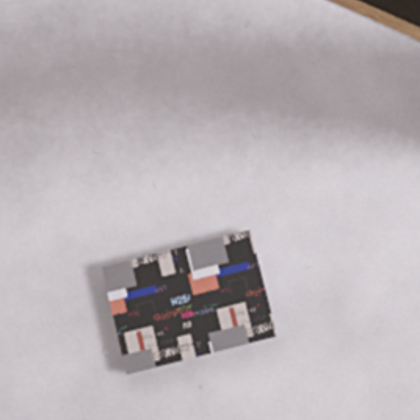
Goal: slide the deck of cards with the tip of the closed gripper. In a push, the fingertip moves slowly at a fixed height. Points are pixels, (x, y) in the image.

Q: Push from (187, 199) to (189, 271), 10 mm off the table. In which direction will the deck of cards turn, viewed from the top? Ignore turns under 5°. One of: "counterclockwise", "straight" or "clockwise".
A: straight
